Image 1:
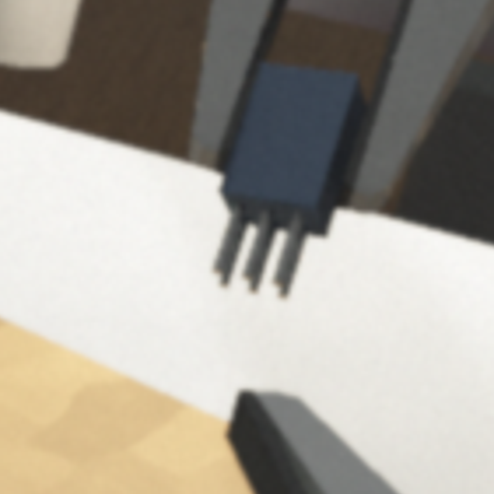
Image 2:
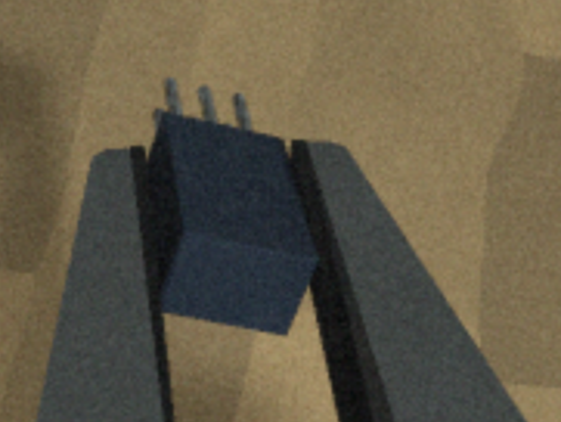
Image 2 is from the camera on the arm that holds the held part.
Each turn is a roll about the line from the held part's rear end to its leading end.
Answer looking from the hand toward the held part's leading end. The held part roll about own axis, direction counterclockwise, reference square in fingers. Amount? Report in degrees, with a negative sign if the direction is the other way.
-17
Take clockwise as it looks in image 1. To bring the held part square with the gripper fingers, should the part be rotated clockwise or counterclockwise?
Clockwise
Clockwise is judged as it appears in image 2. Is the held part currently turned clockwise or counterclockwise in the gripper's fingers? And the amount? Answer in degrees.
17° clockwise
